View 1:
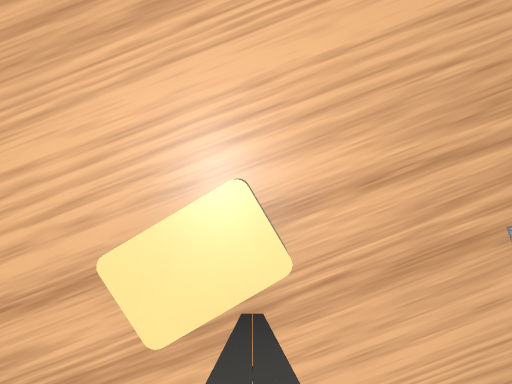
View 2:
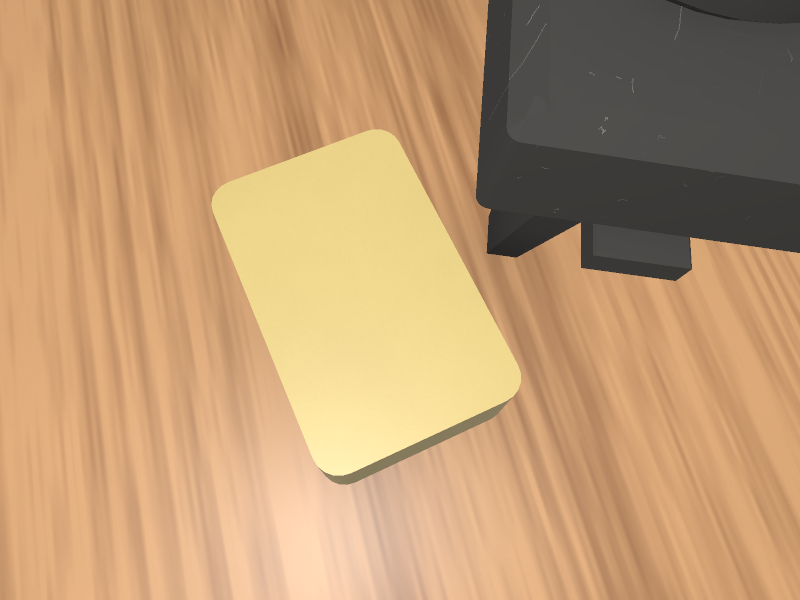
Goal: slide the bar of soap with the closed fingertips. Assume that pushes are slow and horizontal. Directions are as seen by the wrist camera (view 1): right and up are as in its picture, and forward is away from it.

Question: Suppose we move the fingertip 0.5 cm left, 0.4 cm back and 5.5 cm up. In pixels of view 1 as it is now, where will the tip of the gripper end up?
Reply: (243, 227)

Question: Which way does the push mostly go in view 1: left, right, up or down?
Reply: up

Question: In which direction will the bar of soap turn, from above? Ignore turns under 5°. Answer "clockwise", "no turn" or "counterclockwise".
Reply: counterclockwise
